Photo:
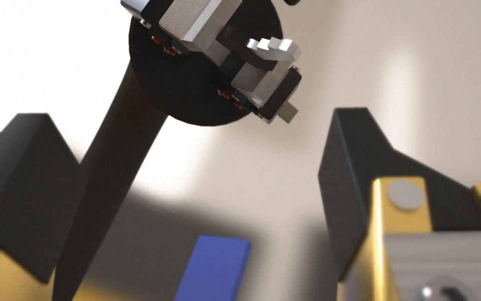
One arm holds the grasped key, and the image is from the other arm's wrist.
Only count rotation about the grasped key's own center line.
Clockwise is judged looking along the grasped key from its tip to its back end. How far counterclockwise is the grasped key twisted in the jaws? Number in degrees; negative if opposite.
6

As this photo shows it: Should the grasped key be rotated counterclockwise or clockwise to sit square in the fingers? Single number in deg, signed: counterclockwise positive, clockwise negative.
-6
